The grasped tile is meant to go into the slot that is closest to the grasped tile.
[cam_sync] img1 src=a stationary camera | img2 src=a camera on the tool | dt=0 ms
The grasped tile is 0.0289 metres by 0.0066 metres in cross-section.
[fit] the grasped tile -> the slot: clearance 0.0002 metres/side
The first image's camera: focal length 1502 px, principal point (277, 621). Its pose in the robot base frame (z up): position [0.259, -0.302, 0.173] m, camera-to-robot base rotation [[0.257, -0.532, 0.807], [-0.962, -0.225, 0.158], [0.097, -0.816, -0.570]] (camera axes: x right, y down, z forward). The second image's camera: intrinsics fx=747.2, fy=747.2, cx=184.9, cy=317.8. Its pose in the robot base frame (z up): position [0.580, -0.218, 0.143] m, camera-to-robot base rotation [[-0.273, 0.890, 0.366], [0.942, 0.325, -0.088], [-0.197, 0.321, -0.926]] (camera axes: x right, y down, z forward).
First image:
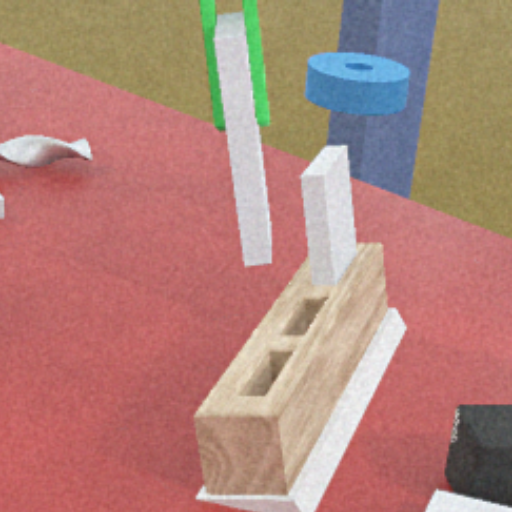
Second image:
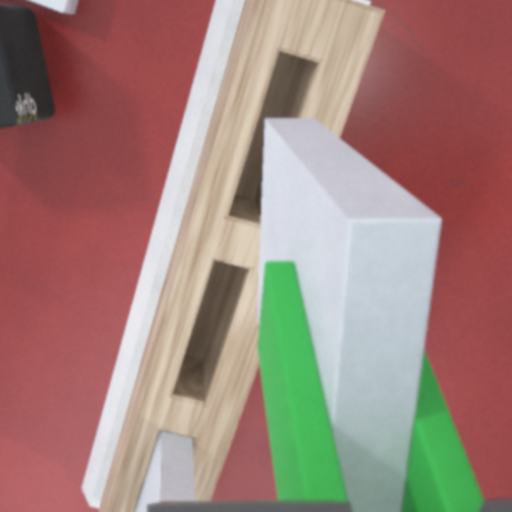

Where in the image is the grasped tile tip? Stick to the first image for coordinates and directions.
(258, 246)

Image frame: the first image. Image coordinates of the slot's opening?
(266, 370)

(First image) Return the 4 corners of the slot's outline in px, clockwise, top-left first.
(268, 348), (294, 347), (264, 394), (236, 394)

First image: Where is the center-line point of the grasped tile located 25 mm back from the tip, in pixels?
(245, 142)

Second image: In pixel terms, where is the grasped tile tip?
(283, 223)

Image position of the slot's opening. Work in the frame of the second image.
(272, 142)

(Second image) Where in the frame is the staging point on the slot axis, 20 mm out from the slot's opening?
(288, 164)

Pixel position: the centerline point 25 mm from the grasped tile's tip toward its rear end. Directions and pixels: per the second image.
(315, 284)

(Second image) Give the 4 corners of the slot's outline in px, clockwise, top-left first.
(279, 50), (319, 62), (265, 226), (228, 216)

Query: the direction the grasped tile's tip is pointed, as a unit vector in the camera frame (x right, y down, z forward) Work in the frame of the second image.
[-0.02, -0.38, 0.92]

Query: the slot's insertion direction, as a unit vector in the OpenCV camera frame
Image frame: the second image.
[-0.02, -0.38, 0.92]

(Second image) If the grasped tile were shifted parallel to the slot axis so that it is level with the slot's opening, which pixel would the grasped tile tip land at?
(260, 178)

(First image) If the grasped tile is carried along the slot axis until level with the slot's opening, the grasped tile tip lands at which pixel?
(272, 360)

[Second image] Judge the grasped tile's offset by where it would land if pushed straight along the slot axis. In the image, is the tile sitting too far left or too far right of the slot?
Left

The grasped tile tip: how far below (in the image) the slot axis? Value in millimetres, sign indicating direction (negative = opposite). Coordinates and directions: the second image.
6.3

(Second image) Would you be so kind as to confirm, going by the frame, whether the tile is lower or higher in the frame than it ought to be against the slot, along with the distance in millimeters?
Lower, 6.3 mm

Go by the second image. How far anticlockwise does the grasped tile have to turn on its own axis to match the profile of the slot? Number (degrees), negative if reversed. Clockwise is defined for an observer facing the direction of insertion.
-16
